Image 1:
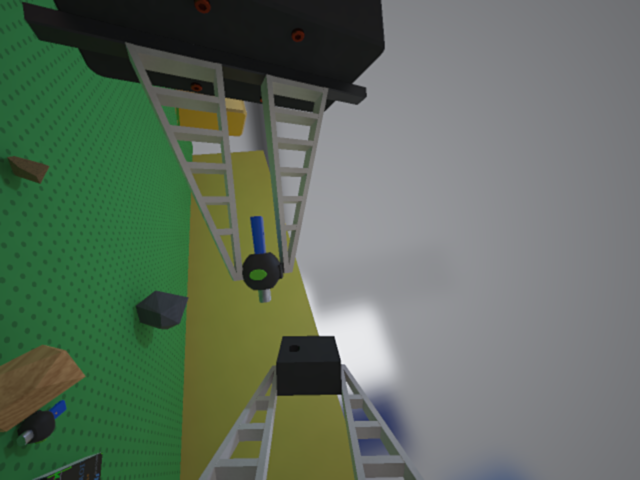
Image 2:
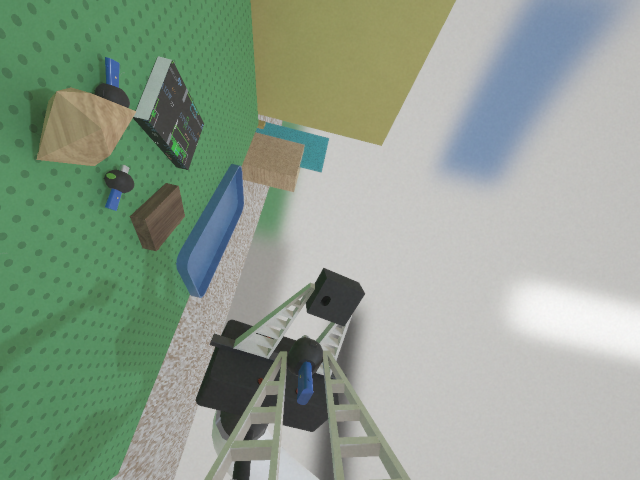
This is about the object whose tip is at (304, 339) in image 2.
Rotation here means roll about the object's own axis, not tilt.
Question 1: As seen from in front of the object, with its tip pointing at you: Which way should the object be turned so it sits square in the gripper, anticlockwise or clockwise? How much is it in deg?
26 degrees clockwise

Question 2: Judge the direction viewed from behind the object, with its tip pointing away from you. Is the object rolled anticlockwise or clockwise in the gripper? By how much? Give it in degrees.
26 degrees clockwise

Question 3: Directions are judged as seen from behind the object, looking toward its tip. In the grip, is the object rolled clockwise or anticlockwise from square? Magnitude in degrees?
26 degrees clockwise
